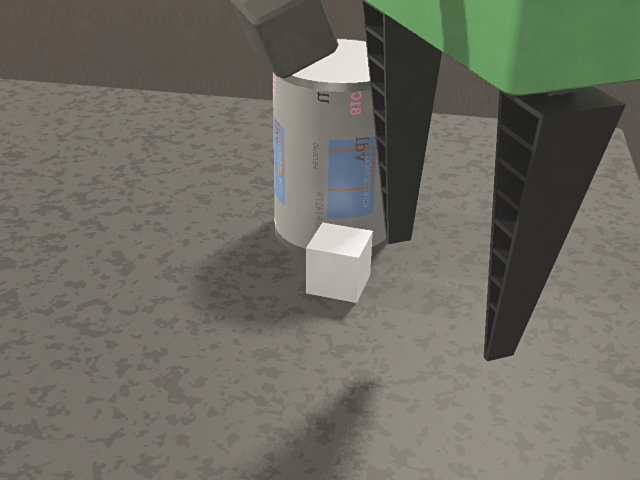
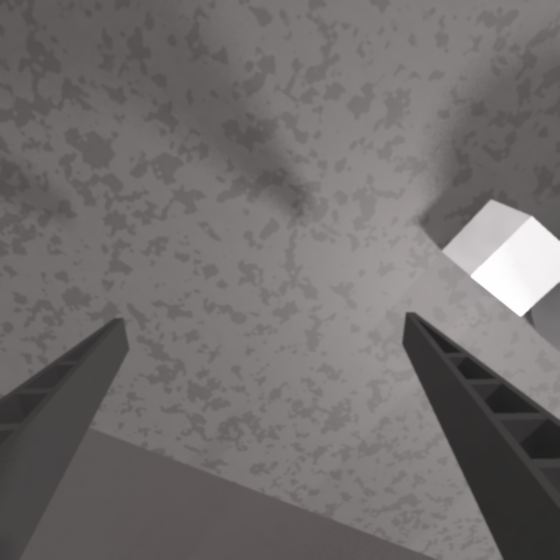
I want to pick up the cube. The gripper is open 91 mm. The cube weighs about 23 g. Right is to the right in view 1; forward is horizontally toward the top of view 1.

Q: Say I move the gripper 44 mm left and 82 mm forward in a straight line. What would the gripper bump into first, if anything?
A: The can
